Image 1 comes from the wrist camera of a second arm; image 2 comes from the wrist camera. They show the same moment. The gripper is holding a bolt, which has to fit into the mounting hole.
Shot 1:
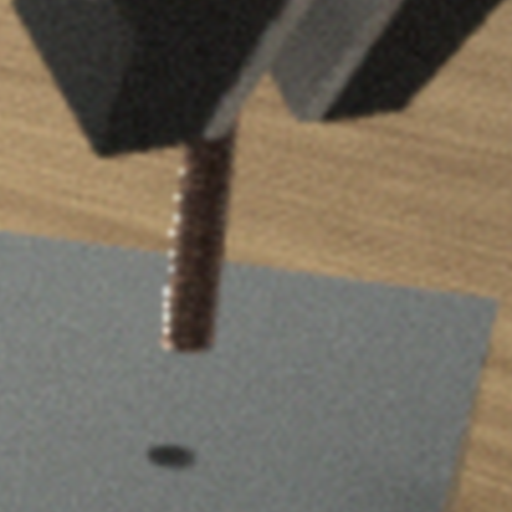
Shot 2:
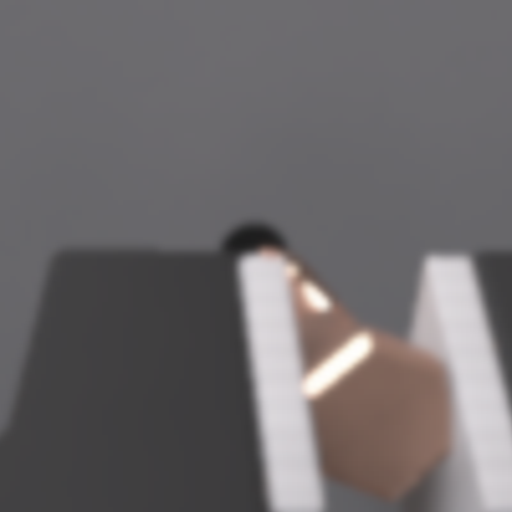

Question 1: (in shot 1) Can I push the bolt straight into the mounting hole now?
Yes. It's lined up and straight, so guide it straight in.
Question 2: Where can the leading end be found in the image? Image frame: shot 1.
(187, 344)
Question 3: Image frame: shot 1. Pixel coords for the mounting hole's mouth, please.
(173, 456)
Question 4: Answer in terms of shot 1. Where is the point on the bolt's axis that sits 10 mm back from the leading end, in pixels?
(202, 207)
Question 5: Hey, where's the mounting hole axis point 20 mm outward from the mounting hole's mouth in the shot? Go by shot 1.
(206, 189)
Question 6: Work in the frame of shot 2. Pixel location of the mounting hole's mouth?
(254, 257)
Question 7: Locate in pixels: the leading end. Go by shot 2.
(277, 283)
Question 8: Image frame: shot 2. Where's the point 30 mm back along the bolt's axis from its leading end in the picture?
(379, 420)
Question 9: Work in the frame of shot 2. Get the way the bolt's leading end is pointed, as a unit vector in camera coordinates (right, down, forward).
[-0.01, -0.06, 1.00]
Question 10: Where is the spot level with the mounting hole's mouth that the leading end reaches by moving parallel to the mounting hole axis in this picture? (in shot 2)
(256, 255)
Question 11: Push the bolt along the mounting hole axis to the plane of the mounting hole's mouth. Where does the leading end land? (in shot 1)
(174, 455)
